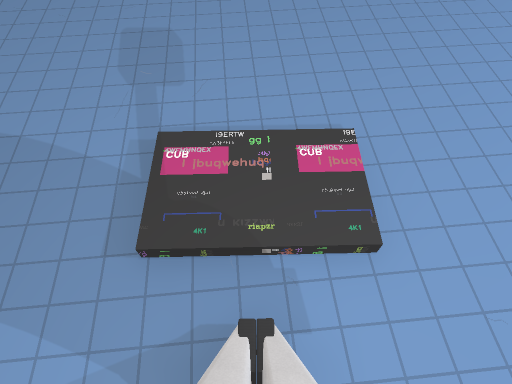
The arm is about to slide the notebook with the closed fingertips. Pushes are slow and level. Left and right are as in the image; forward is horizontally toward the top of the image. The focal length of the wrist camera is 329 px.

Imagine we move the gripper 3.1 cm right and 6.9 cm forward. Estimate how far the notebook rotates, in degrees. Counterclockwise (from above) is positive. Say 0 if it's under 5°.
22

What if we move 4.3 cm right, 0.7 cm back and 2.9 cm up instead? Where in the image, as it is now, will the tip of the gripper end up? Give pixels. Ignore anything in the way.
(368, 336)

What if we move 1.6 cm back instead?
(256, 368)

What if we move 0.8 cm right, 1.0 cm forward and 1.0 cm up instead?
(272, 302)

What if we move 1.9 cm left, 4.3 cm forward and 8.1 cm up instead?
(197, 145)
